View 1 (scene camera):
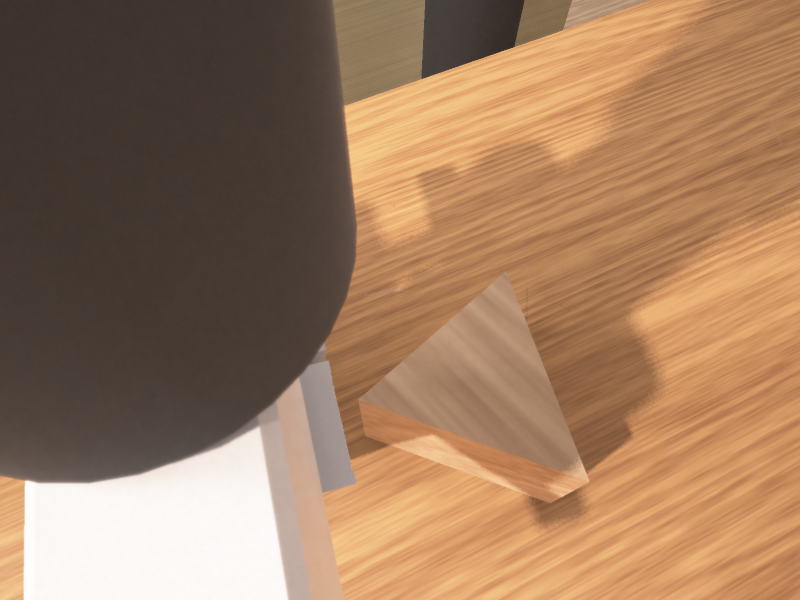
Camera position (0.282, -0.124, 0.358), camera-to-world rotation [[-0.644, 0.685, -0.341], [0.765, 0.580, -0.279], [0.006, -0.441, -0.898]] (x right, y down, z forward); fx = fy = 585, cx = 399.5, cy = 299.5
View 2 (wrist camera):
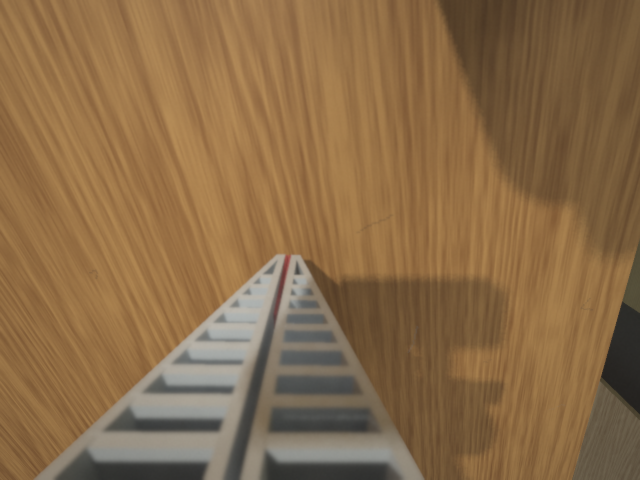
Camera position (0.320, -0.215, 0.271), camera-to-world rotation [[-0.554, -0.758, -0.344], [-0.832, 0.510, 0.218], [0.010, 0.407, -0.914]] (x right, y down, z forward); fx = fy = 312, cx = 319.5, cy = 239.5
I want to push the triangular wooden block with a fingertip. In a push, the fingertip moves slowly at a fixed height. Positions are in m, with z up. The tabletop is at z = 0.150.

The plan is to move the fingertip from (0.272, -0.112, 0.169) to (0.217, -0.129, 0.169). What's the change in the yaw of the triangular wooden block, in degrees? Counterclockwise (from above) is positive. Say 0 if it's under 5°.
41
